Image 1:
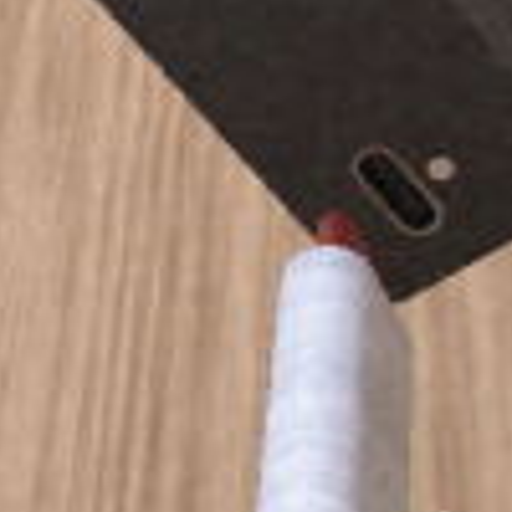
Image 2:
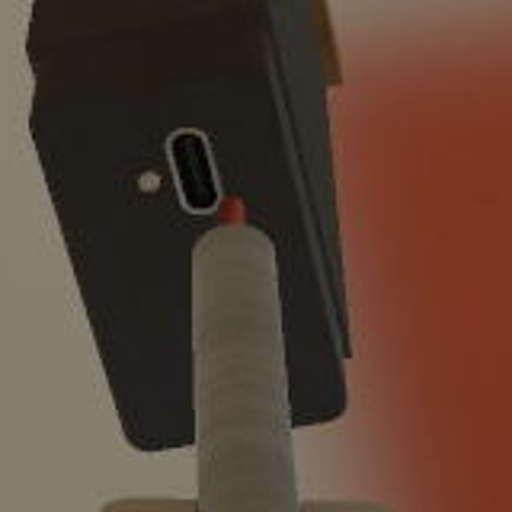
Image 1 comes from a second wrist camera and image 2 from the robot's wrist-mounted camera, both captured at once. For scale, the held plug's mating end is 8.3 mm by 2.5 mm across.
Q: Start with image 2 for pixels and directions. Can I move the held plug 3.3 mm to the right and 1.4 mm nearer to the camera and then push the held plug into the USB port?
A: Not yet. That move goes the wrong way. Roll the held plug 12° anticlockwise, as seen from its back end. Move the held plug 3.3 mm to the left and 1.4 mm nearer to the camera. Then slide it straight in.
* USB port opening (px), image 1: (397, 191)
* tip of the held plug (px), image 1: (351, 248)
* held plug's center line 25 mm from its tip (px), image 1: (336, 497)
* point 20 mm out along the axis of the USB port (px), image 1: (397, 365)
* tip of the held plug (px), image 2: (230, 233)
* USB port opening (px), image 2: (194, 171)
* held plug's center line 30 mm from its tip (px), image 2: (245, 489)
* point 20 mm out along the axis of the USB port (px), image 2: (191, 318)
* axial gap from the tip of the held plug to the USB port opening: 7.2 mm
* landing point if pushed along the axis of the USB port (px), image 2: (229, 184)
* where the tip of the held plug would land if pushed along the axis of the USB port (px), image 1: (353, 190)
